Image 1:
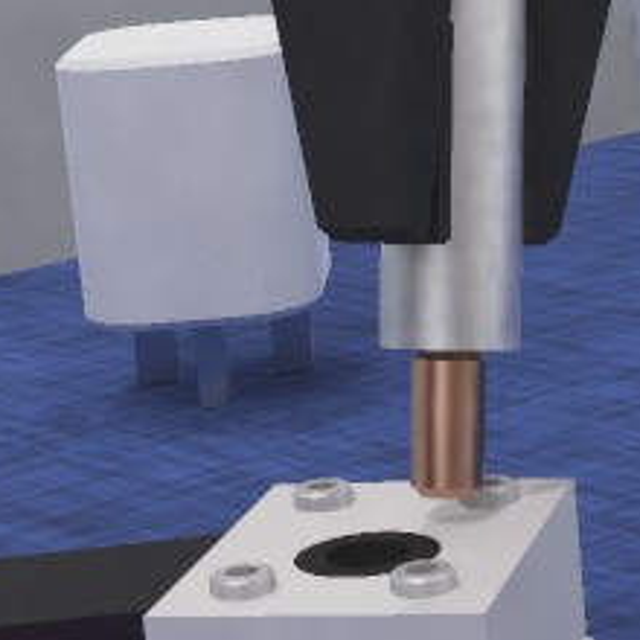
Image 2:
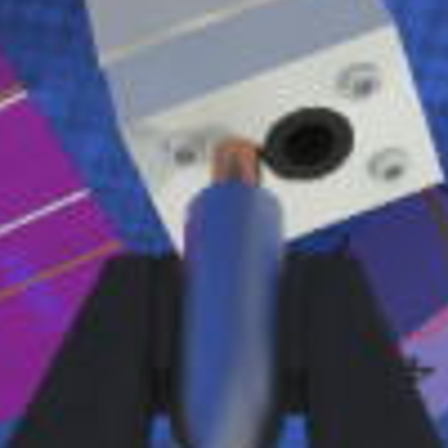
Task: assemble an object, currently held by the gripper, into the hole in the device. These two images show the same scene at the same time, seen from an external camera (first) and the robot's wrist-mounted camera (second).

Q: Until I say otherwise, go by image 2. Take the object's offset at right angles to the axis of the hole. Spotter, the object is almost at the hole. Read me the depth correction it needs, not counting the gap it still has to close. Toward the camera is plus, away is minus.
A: -4.0 mm

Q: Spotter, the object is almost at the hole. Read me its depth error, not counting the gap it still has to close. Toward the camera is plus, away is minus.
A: +4.0 mm

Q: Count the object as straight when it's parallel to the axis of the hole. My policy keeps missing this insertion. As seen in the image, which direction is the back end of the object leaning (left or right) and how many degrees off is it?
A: Left, 12 degrees

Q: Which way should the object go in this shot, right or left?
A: It should go right.
